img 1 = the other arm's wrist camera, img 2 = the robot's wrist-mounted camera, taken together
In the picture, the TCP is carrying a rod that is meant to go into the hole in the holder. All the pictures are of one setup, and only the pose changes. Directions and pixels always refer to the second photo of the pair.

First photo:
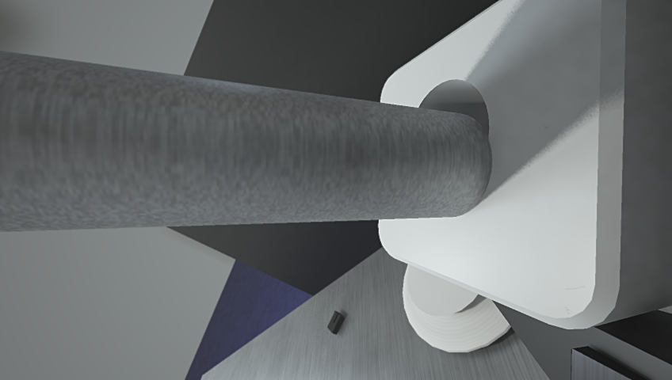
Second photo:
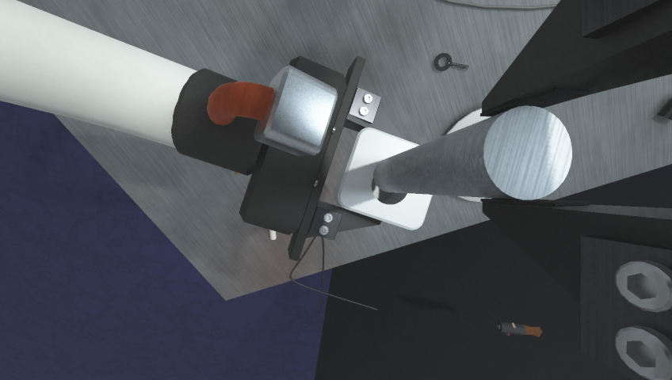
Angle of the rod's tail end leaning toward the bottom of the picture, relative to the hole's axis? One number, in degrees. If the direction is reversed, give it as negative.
-0.1
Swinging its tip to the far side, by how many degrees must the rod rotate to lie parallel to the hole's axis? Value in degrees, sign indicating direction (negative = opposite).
-0.3
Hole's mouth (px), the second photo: [390, 185]
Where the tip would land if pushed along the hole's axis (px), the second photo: [389, 175]

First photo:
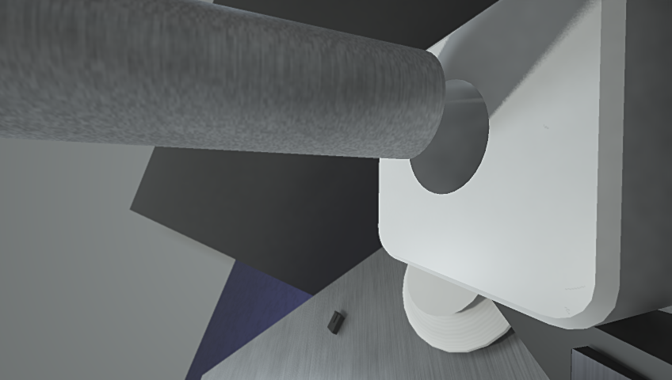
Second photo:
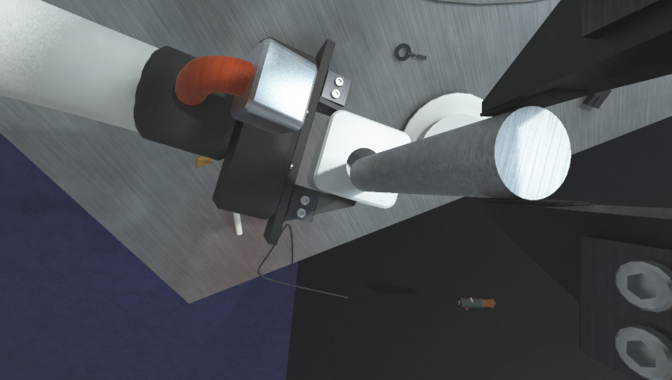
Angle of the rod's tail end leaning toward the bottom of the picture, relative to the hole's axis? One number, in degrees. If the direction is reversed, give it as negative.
-0.1
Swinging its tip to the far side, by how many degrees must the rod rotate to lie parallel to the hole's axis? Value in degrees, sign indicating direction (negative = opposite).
0.0
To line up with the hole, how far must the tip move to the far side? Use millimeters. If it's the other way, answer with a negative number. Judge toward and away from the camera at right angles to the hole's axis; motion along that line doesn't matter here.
2.4
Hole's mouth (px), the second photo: [364, 166]
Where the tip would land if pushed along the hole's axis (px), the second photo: [361, 175]

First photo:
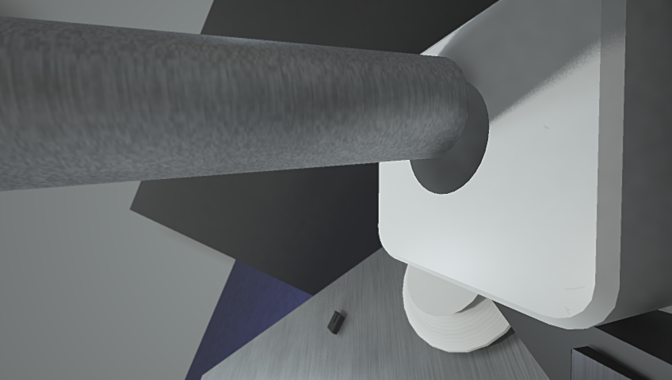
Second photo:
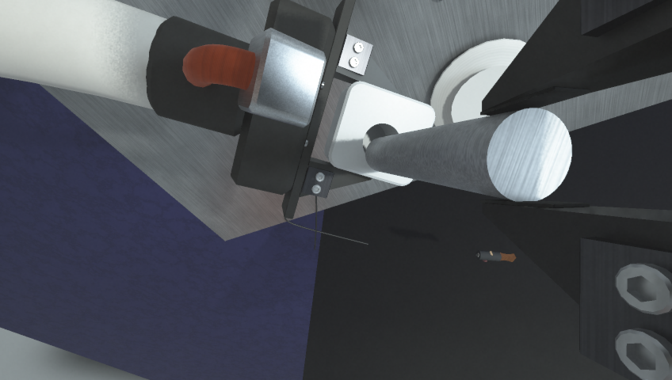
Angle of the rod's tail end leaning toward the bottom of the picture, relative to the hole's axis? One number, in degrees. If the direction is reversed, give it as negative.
-6.3
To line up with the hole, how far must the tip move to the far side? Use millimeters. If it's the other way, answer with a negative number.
-2.3
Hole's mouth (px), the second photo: [381, 143]
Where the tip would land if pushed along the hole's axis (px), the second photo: [381, 154]

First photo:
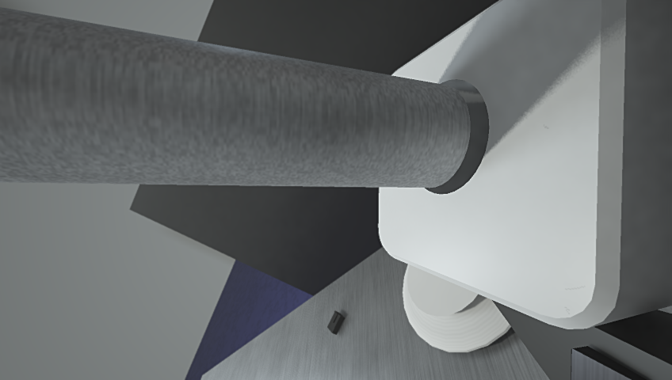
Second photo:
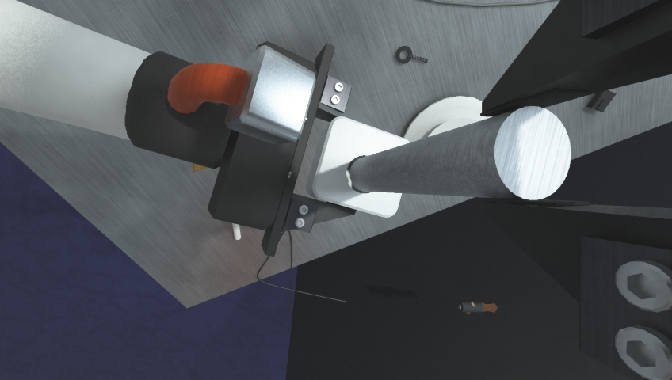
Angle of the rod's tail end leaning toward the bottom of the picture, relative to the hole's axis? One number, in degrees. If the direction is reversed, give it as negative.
0.0
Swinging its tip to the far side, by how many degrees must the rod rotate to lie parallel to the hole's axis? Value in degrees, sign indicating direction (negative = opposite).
0.0
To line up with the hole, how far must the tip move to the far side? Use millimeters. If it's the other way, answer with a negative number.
0.0
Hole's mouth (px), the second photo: [364, 174]
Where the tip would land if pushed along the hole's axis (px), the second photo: [364, 174]

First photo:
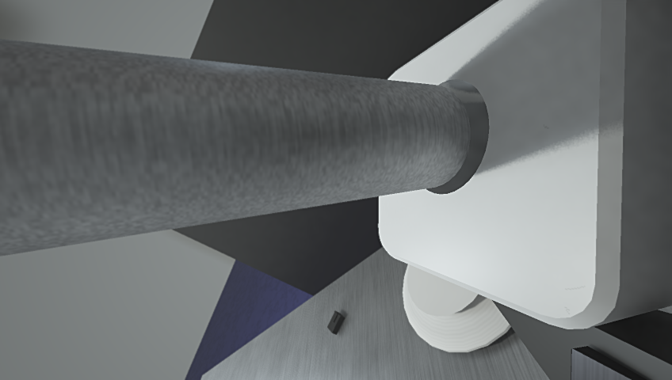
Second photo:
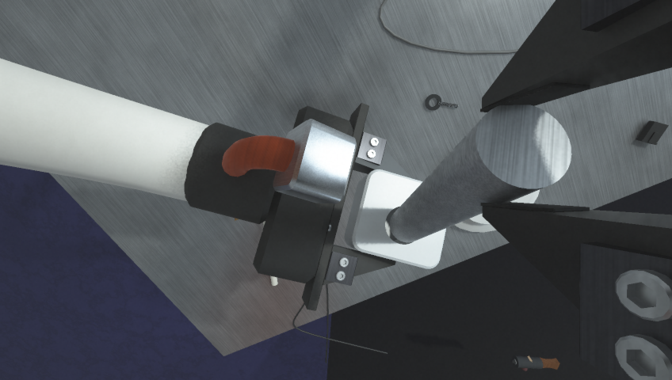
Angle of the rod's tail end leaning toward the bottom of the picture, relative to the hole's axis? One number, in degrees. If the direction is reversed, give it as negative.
-9.1
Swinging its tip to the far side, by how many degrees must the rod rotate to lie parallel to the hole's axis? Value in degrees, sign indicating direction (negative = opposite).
-7.5
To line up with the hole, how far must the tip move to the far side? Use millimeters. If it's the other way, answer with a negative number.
-0.4
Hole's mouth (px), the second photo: [403, 225]
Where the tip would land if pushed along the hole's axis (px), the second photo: [404, 225]

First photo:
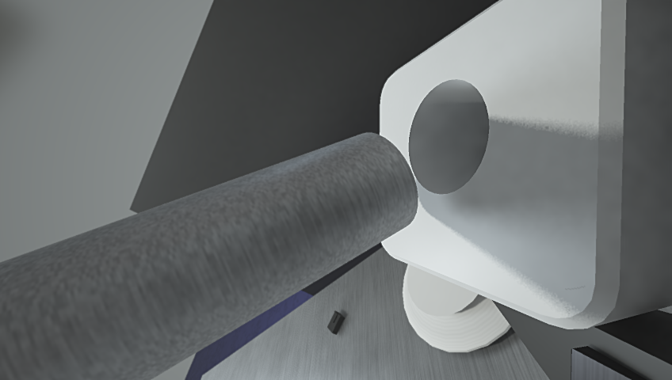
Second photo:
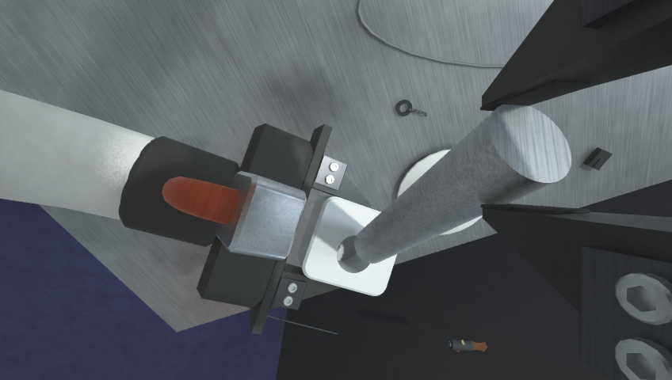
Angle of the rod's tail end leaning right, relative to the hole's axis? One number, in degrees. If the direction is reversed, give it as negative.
-0.3
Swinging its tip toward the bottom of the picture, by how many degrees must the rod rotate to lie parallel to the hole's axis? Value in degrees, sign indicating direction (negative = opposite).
-23.2
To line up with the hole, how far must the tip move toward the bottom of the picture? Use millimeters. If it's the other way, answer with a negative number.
7.8
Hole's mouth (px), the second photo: [355, 254]
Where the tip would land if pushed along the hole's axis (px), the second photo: [364, 241]
